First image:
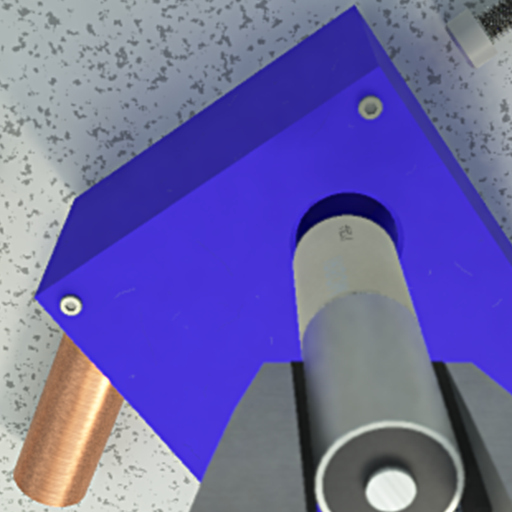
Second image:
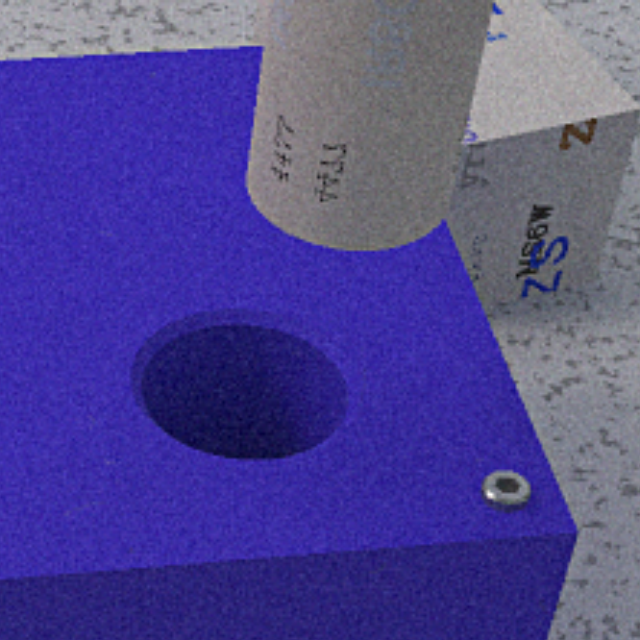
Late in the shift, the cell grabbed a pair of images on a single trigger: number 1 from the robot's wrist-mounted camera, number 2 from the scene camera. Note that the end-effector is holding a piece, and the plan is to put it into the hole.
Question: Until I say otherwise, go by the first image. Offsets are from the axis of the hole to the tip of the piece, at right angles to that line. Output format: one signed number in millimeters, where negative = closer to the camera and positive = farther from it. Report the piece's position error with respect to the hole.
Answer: -6.9
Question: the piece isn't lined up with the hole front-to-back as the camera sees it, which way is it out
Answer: forward, toward the camera
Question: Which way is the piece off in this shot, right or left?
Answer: It's off to the left.
